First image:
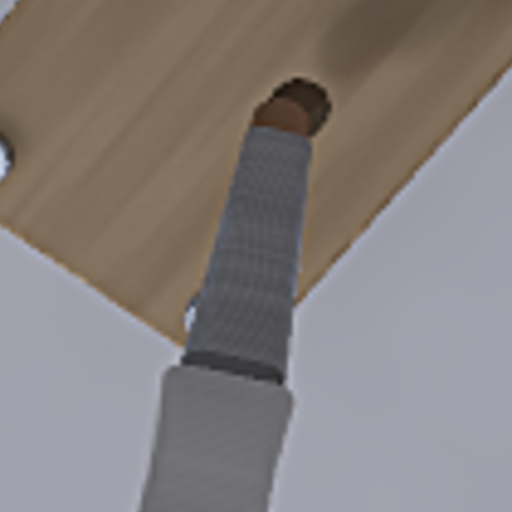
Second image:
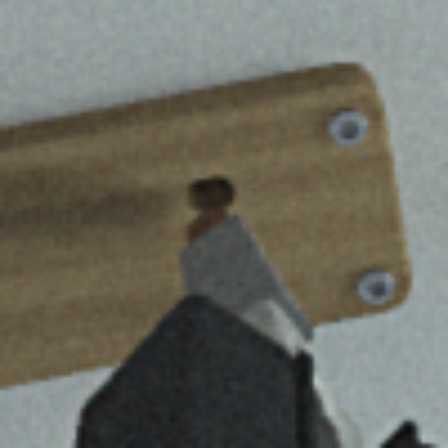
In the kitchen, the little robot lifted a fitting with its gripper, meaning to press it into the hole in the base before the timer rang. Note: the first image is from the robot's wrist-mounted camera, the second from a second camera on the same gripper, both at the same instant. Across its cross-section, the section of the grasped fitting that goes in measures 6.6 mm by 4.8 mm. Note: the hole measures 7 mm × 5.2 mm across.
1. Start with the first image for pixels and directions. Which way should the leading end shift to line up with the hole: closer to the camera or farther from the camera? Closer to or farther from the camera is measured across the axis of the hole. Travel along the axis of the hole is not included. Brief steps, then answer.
The first image: leading end at x=279, y=129, hole at x=294, y=113
The second image: leading end at x=208, y=227, hole at x=210, y=195
Let g be the gap along the axis, d the offset away from the first image's camera, and s the offset to the right in the first image
s ≈ -0.9 mm
In the first image it looks 1.5 mm out along the axis: 0.42 g + 0.91 d + 0.01 s = 1.5
In the second image it looks 4.3 mm out along the axis: 0.46 g - 0.47 d - 0.75 s = 4.3
Solving: g = 6.5 mm, d = -1.3 mm
So: Farther
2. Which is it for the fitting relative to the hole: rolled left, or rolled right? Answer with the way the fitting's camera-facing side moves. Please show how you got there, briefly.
Across its leading end, its midline runs from x=250, y=123 to x=307, y=136
Matched to the hole, that would run from x=255, y=113 to x=302, y=145
So it's rolled about 24° left
So: Left
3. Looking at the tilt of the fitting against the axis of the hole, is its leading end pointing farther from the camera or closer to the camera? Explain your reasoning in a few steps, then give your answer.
Leading end at x=279, y=129
30 mm back along its center line: x=228, y=379
If it were straight, that would be at x=233, y=320
The difference has a component of 62.0 px farther from the camera
At about 12.92 px/mm, that's 62.0 / 12.92 = 4.8 mm
Its tail end leans asin(4.8 / 30) = 9° that way, so its leading end points closer to the camera
So: Closer
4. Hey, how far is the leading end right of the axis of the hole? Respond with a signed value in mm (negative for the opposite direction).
-0.9
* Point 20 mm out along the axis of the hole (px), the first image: x=269, y=223
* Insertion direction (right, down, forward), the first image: [0.03, -0.37, 0.93]
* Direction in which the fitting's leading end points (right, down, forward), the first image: [0.04, -0.51, 0.86]
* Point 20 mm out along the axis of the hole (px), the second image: x=216, y=270
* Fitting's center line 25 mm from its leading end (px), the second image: x=242, y=310
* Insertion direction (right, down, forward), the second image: [-0.08, -0.30, 0.95]
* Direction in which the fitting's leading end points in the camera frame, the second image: [-0.20, -0.19, 0.96]
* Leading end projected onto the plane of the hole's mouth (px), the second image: x=206, y=205
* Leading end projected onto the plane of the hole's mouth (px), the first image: x=286, y=98
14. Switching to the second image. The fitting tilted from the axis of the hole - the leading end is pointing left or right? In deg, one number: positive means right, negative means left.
-7
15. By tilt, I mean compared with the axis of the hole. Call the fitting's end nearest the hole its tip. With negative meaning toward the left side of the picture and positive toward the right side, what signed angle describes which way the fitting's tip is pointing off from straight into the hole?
-7°
